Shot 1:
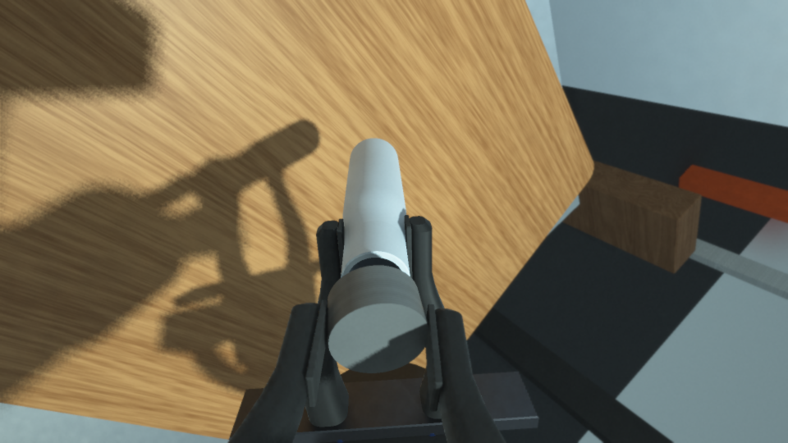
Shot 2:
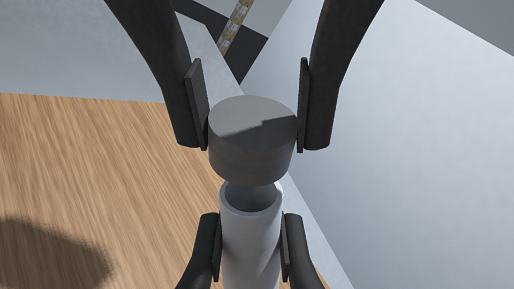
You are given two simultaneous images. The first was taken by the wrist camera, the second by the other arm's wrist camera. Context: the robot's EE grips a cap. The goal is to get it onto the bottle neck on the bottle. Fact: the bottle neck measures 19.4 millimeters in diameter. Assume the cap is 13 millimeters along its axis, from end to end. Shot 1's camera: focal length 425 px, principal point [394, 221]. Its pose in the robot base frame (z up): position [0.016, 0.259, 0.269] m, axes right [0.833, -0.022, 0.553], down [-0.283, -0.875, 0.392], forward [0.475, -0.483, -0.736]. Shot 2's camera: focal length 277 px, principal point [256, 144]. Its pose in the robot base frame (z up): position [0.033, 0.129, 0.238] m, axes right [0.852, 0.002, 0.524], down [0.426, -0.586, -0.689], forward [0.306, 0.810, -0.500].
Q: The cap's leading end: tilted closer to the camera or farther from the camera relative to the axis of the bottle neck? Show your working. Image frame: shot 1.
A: Leading end at [373, 300]
10 mm back along its center line: [378, 330]
If it were straight, that would be at [373, 328]
The difference has a component of 2.7 px farther from the camera
At about 3.26 px/mm, that's 2.7 / 3.26 = 0.8 mm
Its back end leans asin(0.8 / 10) = 5° that way, so its leading end points closer to the camera
Answer: closer
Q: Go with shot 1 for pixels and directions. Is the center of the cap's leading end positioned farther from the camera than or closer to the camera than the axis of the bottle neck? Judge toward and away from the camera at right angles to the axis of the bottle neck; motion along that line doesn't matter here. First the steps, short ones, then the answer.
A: Shot 1: leading end at [373, 300], bottle neck at [375, 281]
Shot 2: leading end at [249, 156], bottle neck at [251, 191]
Let g be the gap along the axis, d the offset away from shot 1's camera, and s the offset to the right in shot 1
s ≈ -0.6 mm
In shot 1 it looks 4.7 mm out along the axis: 0.6 g + 0.8 d = 4.7
In shot 2 it looks 9.8 mm out along the axis: 0.7 g - 0.71 d - 0.04 s = 9.8
Solving: g = 11.3 mm, d = -2.6 mm
Answer: closer
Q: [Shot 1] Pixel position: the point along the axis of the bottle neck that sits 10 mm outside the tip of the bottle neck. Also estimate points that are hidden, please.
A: [375, 304]
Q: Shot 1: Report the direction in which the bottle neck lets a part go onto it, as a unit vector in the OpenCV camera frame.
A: [-0.05, -0.48, 0.88]
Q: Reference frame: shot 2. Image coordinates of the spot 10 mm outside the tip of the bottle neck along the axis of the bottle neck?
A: [251, 166]
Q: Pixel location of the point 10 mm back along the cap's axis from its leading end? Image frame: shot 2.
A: [253, 128]
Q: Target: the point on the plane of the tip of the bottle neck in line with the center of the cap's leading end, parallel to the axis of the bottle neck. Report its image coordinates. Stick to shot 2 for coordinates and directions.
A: [249, 185]
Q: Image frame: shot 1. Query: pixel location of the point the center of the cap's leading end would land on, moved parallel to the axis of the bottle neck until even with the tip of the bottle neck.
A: [373, 273]
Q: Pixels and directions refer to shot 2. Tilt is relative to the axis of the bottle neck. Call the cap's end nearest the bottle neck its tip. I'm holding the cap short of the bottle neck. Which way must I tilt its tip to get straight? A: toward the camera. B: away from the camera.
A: A
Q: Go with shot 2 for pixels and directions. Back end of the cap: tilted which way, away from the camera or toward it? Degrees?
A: Toward the camera, 5°
